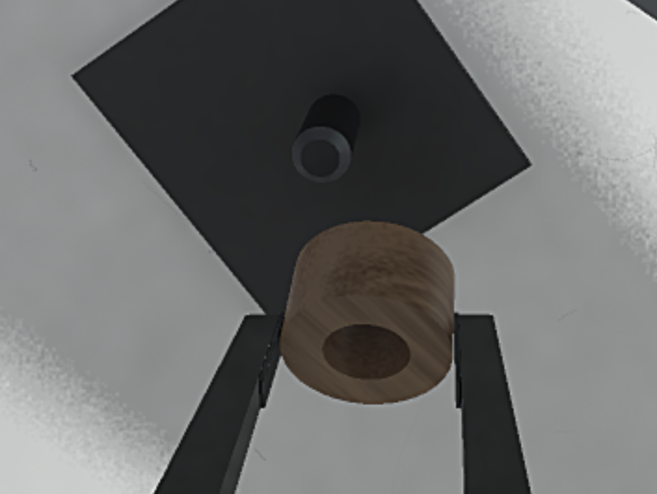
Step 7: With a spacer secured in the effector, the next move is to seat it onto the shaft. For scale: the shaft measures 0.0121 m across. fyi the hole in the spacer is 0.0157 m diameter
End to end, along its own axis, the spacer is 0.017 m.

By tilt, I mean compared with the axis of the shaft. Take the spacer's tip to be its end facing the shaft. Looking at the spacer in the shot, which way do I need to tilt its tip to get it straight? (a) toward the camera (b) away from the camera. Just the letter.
b
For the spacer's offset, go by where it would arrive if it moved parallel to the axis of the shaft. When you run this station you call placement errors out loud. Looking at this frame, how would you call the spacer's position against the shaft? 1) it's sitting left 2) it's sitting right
2
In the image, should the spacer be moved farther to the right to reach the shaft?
No
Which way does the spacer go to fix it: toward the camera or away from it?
Toward the camera, 16.0 mm.
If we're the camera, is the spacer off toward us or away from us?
away from us
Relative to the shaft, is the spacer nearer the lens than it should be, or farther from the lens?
Farther
